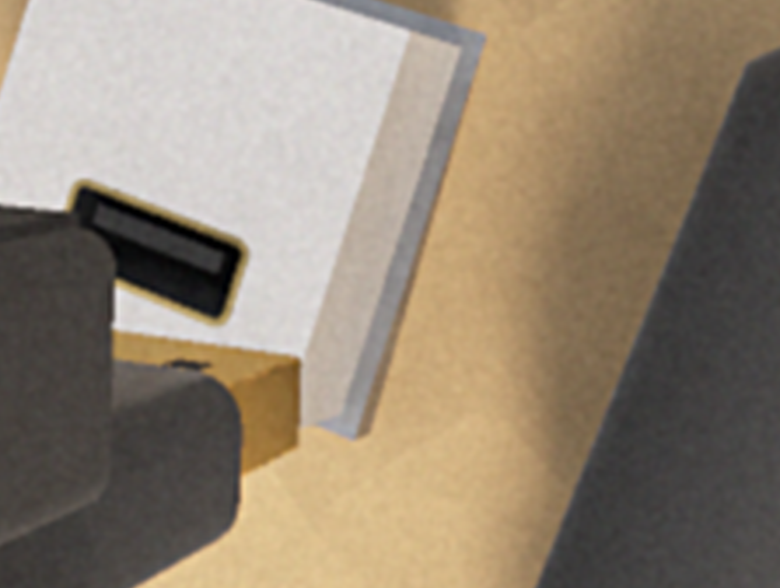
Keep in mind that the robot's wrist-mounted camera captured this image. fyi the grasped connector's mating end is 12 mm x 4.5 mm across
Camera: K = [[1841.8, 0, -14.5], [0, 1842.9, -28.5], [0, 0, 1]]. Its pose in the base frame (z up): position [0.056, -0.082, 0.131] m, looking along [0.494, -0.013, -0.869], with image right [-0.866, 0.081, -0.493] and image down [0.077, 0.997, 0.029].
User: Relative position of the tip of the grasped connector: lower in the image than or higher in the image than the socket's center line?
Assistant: lower
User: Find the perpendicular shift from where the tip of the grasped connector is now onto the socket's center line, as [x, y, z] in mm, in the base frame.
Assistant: [14.3, -5.8, 0.0]
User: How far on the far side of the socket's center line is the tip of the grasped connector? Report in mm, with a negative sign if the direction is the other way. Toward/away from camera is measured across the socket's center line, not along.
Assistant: -13
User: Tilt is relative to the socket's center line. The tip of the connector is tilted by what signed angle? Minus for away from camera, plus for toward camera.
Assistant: +5.4°
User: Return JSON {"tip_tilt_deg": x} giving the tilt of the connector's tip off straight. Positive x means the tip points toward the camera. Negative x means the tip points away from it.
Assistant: {"tip_tilt_deg": 5.4}
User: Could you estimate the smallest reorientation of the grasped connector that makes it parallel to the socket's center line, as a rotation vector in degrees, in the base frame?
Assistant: [5, -5, 0]
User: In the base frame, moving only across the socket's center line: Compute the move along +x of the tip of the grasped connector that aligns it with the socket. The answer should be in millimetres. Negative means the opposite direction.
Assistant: 14
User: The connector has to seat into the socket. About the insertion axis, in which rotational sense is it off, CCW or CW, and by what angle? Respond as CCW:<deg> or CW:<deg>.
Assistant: CCW:15.0
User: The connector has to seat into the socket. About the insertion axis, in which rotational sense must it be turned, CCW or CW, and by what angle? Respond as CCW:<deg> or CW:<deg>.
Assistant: CW:15.0
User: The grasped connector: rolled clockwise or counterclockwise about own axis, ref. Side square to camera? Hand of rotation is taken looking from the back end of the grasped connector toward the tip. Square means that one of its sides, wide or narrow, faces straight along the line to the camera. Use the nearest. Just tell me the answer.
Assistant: clockwise
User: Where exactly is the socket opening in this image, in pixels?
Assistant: (148,251)
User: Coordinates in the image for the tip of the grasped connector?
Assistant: (187,384)
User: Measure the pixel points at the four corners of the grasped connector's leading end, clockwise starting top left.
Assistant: (82,323), (304,355), (301,450), (79,412)
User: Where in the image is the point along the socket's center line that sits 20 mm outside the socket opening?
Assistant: (19,259)
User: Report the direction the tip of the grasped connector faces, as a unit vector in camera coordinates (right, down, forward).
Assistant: [0.52, 0.02, 0.85]
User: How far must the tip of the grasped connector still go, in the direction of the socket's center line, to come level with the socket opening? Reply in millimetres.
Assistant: 31 mm
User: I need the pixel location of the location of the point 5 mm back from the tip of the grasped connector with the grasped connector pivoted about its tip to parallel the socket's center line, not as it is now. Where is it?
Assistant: (149,394)
